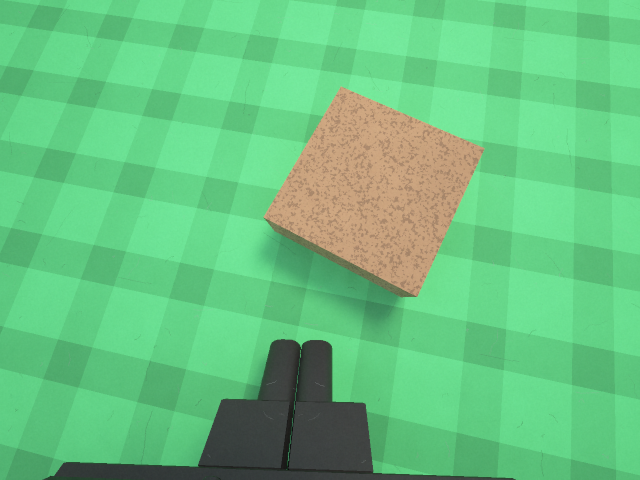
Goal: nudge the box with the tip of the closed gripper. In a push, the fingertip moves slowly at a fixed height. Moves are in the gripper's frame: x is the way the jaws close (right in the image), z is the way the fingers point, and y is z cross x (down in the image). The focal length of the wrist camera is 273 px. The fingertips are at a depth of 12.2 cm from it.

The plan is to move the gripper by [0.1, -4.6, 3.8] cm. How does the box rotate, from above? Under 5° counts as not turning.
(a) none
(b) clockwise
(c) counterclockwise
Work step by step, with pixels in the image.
The push goes from [301, 344] to [307, 216].
In the image, it goes mostly up.
The center of mass is at [371, 193].
The push's line passes left of the center of mass.
Pushing up, left of the center of mass, turns it clockwise.
Answer: b
